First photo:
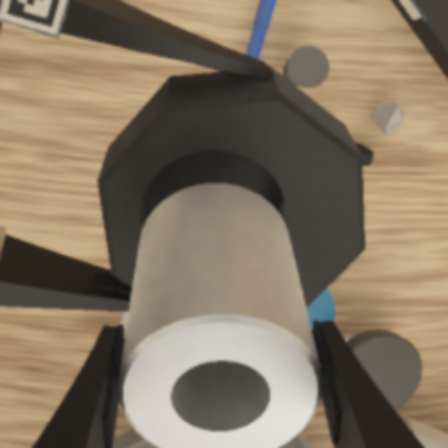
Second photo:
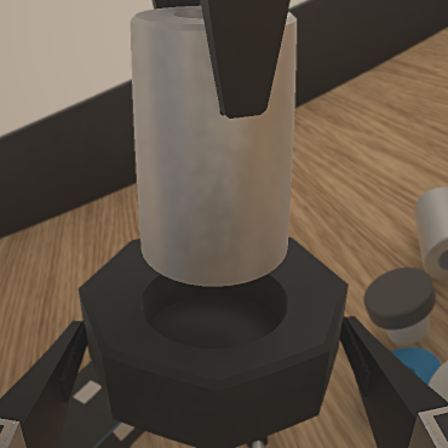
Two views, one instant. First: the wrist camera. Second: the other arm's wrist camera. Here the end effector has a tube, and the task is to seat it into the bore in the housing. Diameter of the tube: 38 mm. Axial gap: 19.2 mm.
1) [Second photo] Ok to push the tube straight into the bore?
Yes. It's lined up and straight, so guide it straight in.
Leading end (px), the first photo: (214, 249)
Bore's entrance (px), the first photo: (213, 216)
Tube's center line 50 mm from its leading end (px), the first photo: (219, 366)
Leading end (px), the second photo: (214, 244)
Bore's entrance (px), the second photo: (214, 300)
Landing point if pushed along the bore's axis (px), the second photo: (214, 300)
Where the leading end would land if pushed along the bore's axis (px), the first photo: (213, 216)
